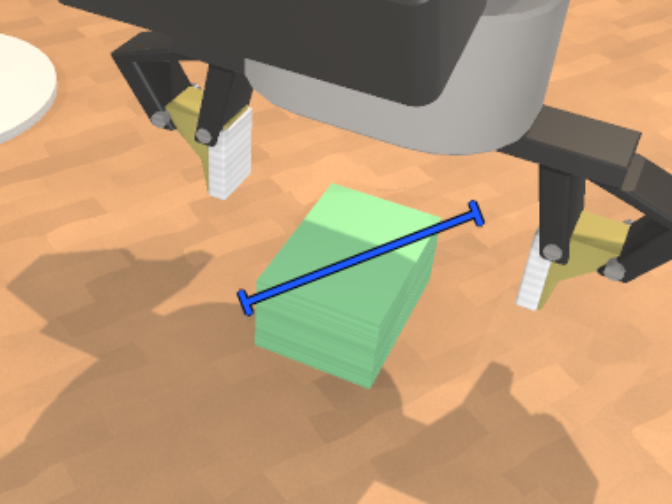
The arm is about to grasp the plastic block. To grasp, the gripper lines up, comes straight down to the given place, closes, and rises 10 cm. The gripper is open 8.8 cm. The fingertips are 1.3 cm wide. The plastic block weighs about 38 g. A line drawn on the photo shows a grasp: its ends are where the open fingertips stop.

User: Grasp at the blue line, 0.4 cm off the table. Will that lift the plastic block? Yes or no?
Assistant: No
